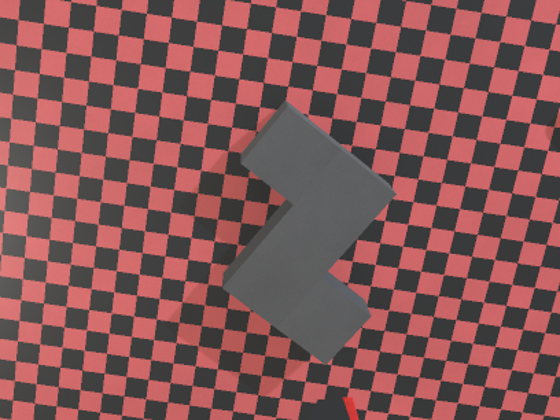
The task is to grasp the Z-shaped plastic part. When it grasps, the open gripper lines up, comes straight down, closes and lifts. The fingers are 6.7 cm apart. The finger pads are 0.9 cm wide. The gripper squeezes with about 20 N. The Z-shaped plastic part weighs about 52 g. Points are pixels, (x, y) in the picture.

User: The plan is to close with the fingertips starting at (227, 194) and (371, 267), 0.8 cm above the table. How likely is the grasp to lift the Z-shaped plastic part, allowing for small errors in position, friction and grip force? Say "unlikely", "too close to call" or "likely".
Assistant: likely
